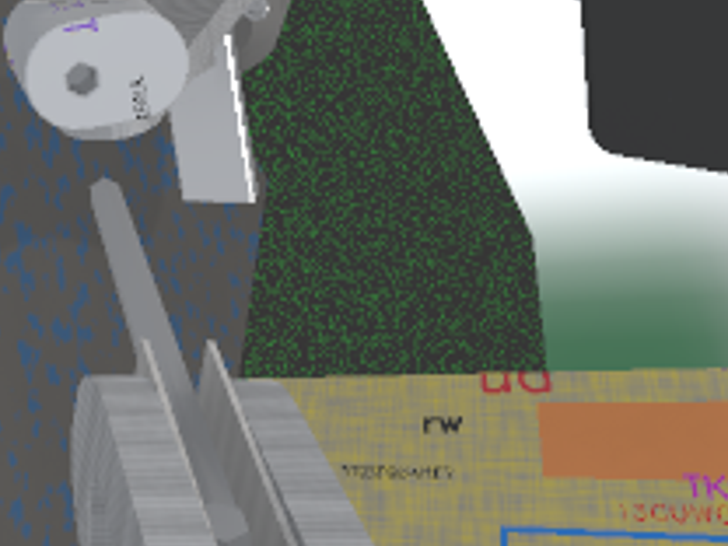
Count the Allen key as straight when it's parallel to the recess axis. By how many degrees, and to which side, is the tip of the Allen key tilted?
6° to the right

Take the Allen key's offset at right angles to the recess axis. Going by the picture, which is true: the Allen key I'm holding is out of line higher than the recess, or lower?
lower
